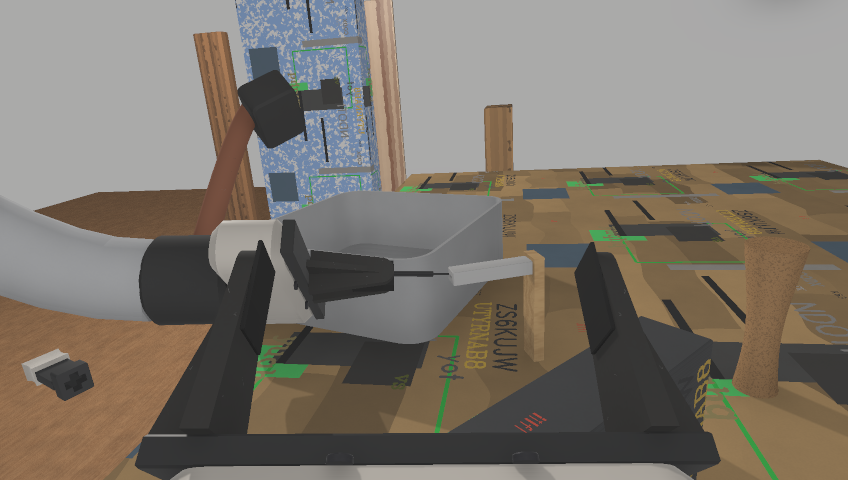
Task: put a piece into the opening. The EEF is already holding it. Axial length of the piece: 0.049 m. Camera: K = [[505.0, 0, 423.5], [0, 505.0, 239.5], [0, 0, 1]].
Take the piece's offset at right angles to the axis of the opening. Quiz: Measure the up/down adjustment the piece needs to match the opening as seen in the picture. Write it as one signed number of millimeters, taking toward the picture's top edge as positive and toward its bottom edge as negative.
-2 mm
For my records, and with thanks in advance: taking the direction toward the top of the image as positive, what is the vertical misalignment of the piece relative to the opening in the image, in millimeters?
+2 mm
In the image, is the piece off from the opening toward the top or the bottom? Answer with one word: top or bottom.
top
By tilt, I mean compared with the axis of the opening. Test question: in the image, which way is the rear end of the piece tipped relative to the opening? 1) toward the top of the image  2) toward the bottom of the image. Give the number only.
1
